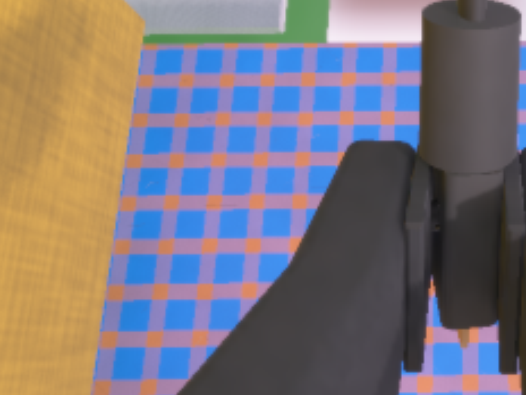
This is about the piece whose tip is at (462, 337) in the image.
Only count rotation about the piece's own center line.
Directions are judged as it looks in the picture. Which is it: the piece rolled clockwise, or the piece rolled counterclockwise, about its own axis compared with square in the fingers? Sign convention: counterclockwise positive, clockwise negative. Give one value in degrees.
9
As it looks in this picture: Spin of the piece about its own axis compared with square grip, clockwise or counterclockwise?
counterclockwise
